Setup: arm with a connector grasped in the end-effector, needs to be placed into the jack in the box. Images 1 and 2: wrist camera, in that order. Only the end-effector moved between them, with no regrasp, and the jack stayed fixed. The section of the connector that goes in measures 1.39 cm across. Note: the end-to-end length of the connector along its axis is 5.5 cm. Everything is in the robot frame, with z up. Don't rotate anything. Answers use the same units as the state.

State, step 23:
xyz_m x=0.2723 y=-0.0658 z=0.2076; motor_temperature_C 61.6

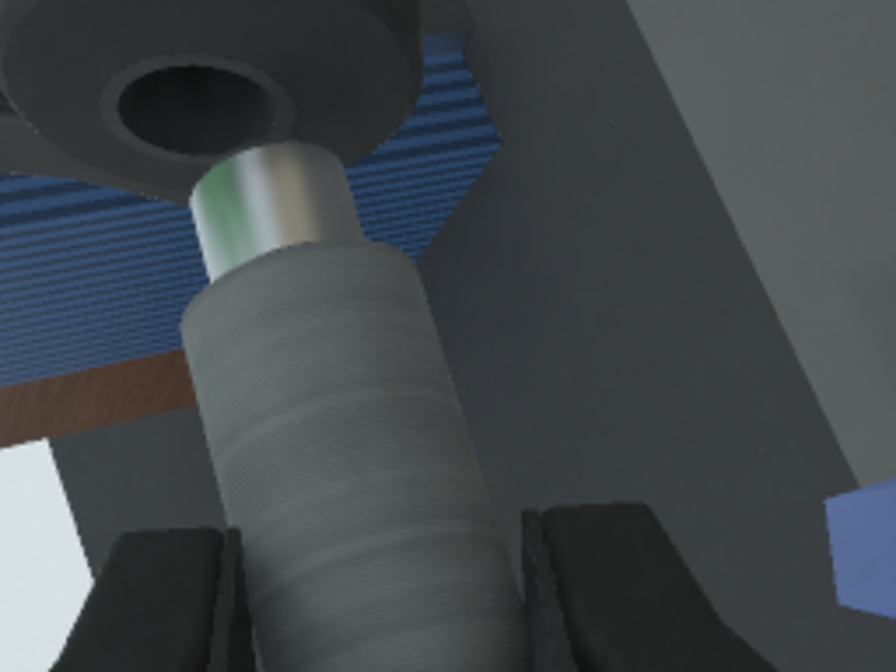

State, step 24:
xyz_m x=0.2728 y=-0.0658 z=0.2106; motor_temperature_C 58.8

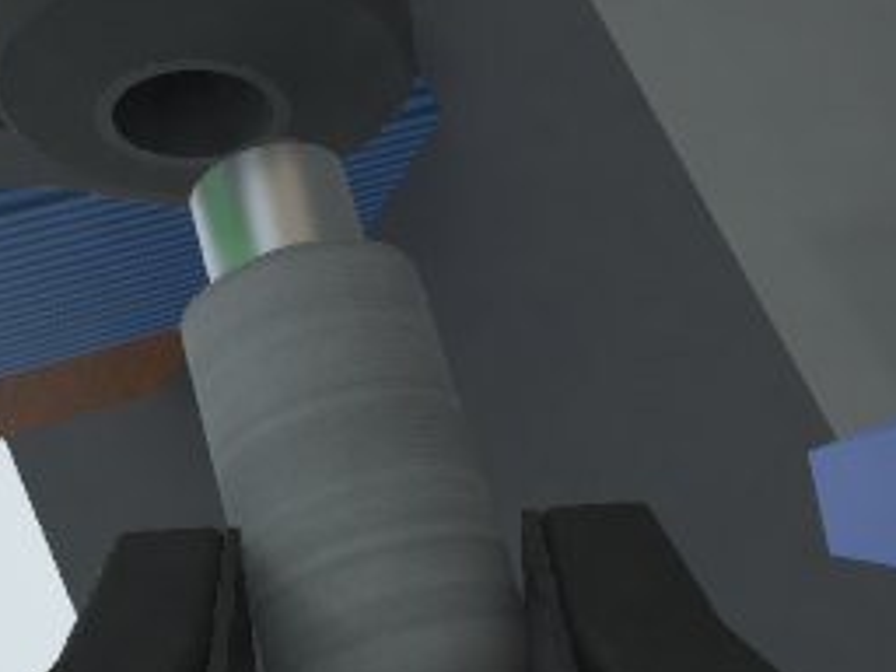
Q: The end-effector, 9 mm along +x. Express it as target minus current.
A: x=0.0090 y=0.0000 z=0.0000
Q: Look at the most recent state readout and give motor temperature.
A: 58.8 C
